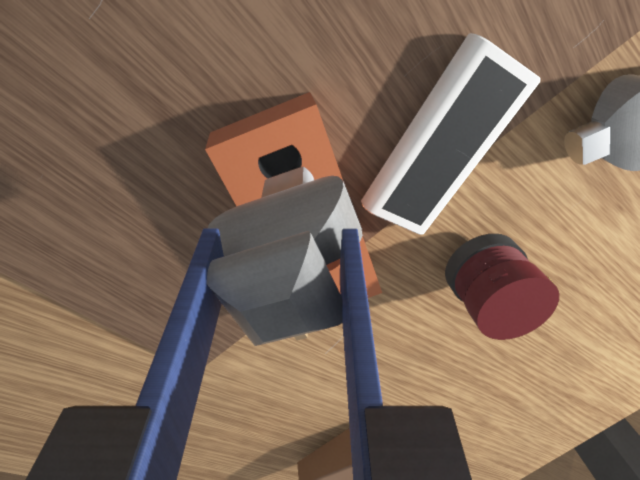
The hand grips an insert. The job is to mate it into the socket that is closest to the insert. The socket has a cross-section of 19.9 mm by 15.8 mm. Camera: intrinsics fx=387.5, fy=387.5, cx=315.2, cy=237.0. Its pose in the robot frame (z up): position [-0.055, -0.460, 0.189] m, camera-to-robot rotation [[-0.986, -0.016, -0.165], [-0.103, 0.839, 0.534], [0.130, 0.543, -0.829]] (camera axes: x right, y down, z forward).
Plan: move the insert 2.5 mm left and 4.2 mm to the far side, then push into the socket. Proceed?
No. Swing the insert's back end 8° right and 4° to the near side, pivoting on its tip. Then make that move, and slide it straight in.

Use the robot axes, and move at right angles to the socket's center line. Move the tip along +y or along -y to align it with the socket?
+y

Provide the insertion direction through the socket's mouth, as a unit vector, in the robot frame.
[0.00, 0.00, -1.00]

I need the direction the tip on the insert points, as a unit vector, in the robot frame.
[-0.12, -0.09, -0.99]

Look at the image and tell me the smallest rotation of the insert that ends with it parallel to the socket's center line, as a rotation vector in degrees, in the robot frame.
[5, -7, 0]
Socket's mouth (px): (280, 162)
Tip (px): (289, 184)
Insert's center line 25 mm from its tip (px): (285, 223)
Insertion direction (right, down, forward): [-0.13, -0.54, 0.83]
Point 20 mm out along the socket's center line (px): (282, 181)
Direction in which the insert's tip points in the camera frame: [0.00, -0.61, 0.79]
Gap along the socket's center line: 32.6 mm
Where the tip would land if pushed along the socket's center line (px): (284, 152)
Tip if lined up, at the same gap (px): (284, 195)
